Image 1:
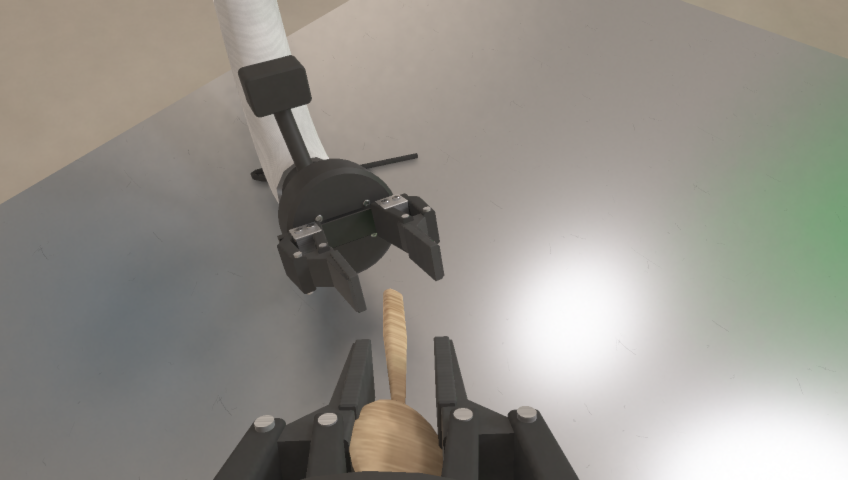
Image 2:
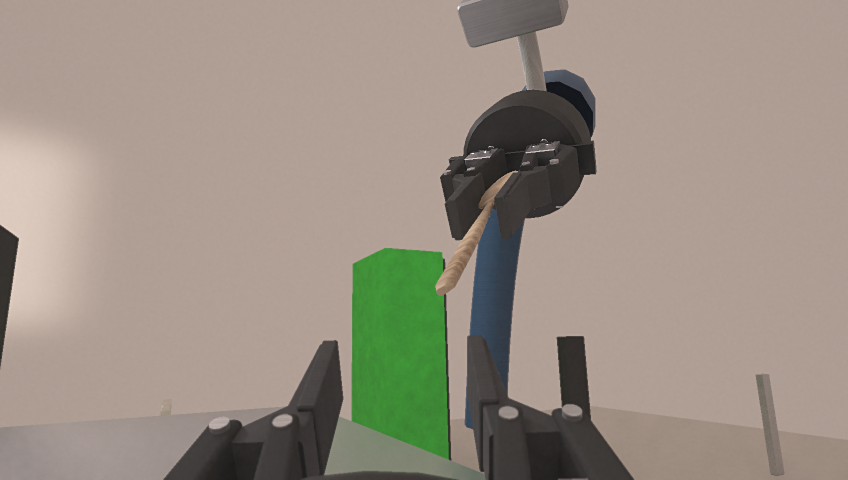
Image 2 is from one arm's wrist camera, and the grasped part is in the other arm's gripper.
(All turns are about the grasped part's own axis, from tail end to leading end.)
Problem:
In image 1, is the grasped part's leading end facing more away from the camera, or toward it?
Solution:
Away
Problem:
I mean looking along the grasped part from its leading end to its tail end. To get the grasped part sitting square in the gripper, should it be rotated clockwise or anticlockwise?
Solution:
Clockwise
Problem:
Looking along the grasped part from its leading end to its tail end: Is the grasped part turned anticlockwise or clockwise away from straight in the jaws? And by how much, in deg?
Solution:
26.9° anticlockwise
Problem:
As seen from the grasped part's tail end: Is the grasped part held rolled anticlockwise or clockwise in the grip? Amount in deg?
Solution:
26.9° clockwise
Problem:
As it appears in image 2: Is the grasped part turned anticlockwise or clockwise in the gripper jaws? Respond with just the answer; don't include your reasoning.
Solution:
Anticlockwise
